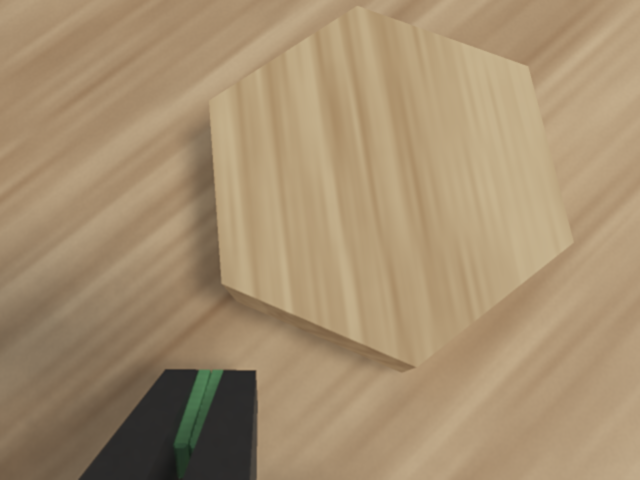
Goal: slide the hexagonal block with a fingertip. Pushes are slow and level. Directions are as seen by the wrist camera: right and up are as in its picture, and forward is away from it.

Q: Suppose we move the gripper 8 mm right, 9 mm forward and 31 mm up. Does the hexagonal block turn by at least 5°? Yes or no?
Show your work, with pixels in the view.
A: The push goes from (213, 383) to (260, 221).
In the view, it goes mostly up.
The center of mass is at (379, 186). Projected to the push's height, it's at (380, 181).
The push's line passes left of the center of mass.
Pushing up, left of the center of mass, turns it clockwise.
Answer: Yes

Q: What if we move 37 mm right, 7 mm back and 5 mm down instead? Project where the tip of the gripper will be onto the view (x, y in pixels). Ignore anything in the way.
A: (411, 421)
